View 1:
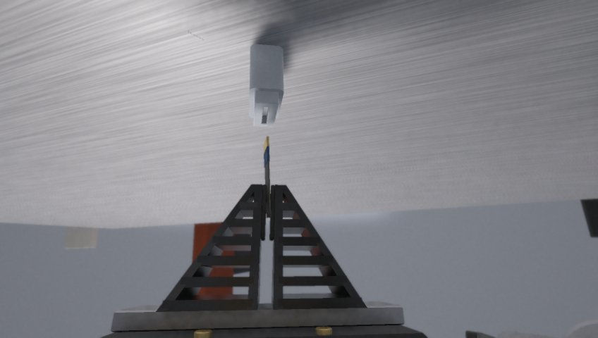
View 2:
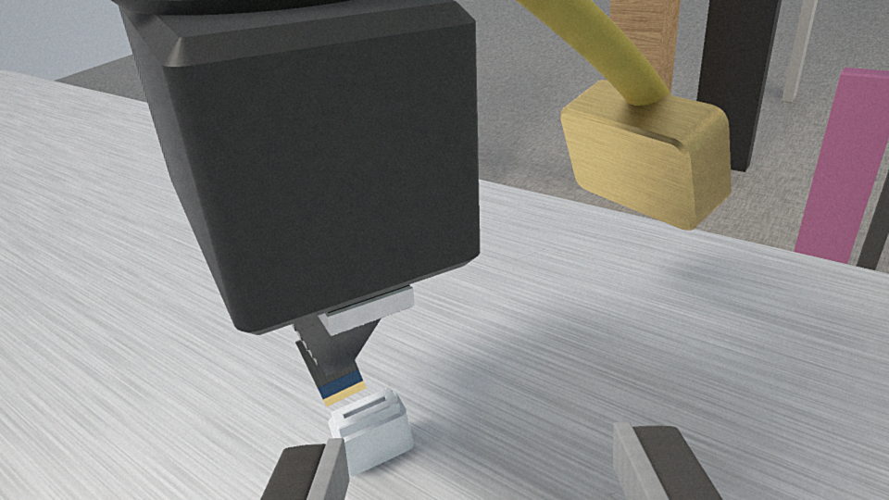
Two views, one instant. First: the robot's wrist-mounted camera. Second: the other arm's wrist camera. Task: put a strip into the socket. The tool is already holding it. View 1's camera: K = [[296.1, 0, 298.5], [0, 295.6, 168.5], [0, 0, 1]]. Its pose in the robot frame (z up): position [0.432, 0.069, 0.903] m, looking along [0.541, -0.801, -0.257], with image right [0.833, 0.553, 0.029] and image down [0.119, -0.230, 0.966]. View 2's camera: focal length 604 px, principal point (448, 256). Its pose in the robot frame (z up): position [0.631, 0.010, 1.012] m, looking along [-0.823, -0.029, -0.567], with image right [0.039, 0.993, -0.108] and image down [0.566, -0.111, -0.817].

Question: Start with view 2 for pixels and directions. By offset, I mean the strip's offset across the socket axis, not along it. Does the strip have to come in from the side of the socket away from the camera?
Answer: No

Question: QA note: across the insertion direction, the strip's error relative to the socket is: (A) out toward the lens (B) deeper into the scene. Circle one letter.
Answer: A

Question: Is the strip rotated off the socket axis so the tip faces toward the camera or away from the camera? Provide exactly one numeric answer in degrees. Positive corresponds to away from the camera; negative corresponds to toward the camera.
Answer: 3

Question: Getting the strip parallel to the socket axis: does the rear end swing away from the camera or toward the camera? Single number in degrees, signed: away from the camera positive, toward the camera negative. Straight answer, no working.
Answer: 3

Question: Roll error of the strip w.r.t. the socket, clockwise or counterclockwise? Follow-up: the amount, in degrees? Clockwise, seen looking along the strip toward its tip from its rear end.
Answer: 2 deg clockwise

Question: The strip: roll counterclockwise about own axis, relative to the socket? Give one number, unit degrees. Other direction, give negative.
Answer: -2

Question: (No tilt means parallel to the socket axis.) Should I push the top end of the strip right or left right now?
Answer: Right

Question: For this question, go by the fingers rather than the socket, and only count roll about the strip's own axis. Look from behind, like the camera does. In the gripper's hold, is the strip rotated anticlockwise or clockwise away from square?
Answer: It's rotated clockwise by 6 degrees.

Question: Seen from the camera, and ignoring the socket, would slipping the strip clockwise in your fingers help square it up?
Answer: No
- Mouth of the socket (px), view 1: (265, 116)
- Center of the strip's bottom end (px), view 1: (266, 141)
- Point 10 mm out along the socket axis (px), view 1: (265, 138)
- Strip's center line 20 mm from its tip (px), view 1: (267, 188)
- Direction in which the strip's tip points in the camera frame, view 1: [-0.05, -0.99, 0.16]
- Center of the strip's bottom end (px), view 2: (346, 396)
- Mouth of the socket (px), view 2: (364, 406)
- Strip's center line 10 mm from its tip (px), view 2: (337, 377)
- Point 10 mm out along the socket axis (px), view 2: (359, 387)
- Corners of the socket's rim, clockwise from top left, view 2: (342, 414), (384, 395), (386, 399), (344, 418)
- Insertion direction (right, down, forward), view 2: [0.11, 0.82, 0.57]
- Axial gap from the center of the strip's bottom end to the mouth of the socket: 9.0 mm
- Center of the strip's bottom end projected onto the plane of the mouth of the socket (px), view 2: (351, 414)
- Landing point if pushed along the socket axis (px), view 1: (266, 121)
